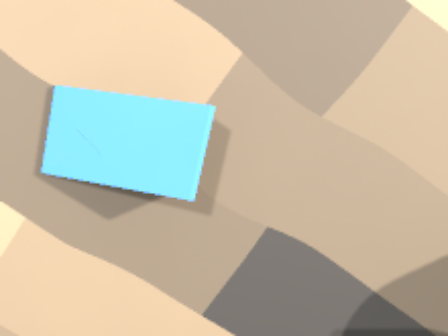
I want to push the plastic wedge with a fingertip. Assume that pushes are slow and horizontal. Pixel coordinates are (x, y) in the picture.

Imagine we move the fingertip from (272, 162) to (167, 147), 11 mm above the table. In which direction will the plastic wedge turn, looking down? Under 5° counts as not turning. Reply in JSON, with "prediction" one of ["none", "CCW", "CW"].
{"prediction": "none"}
